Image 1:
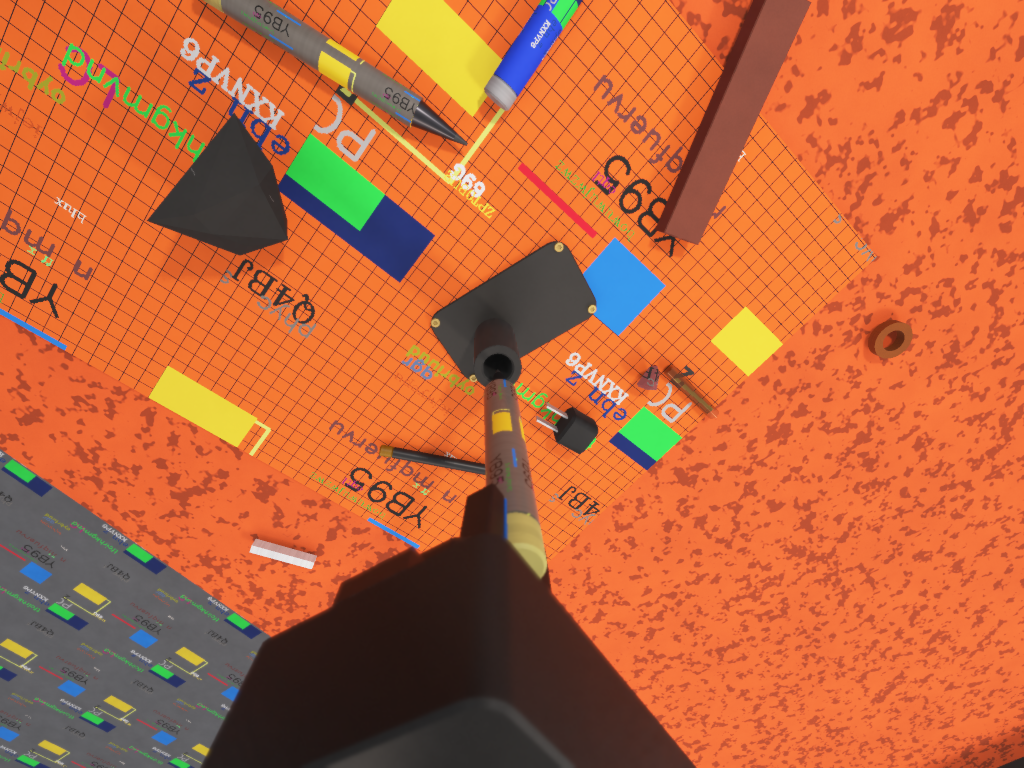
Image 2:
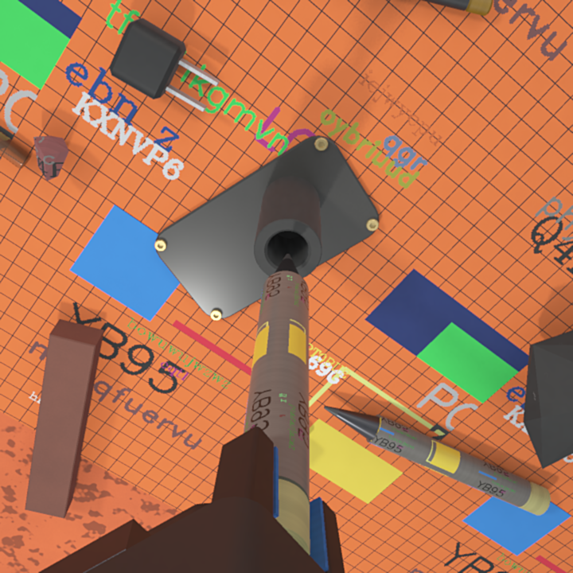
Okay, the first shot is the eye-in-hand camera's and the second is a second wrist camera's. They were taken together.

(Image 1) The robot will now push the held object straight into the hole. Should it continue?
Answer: Yes. It's lined up and straight, so slide it straight in.
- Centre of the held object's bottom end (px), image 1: [497, 370]
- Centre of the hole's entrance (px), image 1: [497, 368]
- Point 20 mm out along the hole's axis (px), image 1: [499, 382]
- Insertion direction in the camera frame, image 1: [-0.07, -0.40, 0.91]
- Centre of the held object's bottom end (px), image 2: [287, 255]
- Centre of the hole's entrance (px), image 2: [287, 251]
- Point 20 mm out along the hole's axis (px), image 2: [286, 272]
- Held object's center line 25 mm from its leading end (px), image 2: [286, 283]
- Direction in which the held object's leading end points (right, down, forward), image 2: [0.03, -0.45, 0.89]
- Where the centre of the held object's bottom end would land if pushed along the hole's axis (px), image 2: [288, 251]
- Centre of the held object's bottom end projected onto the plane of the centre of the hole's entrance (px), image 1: [497, 368]
